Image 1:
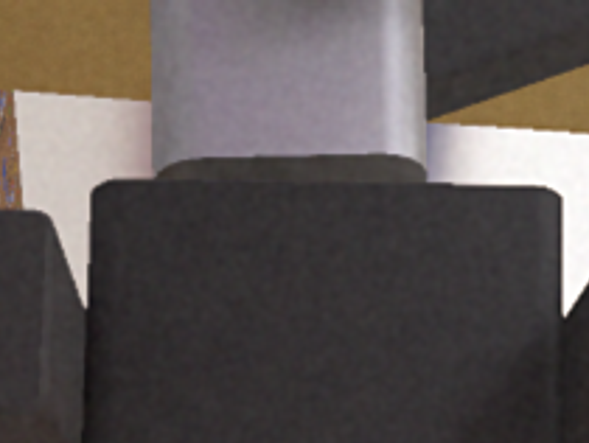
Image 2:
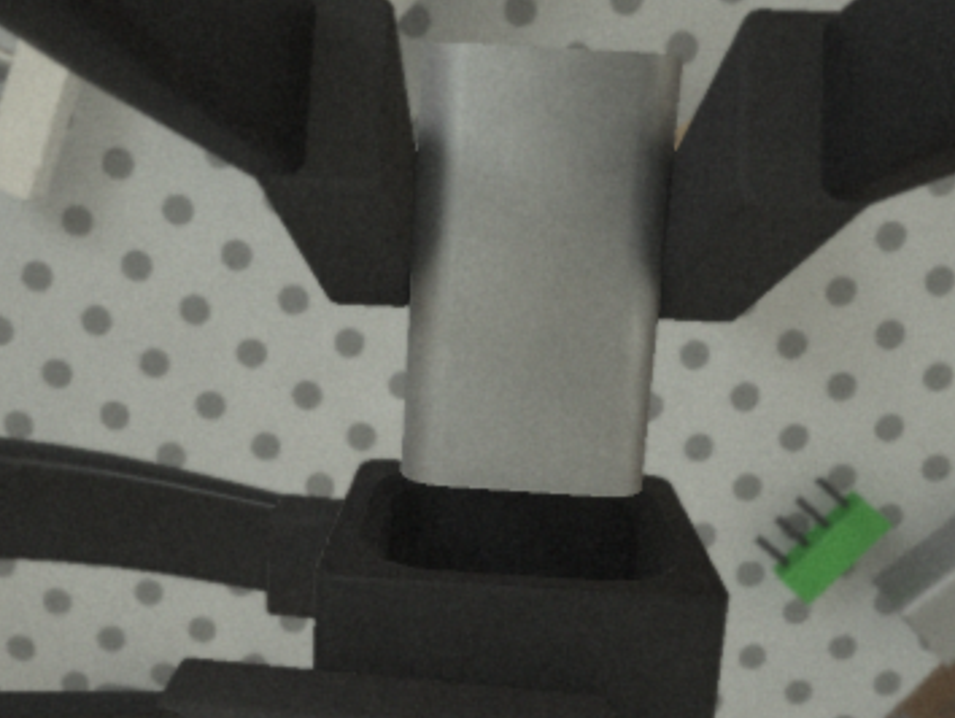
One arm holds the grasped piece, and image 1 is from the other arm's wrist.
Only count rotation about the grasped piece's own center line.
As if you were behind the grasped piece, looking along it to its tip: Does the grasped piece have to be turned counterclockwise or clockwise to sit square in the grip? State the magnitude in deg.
0°
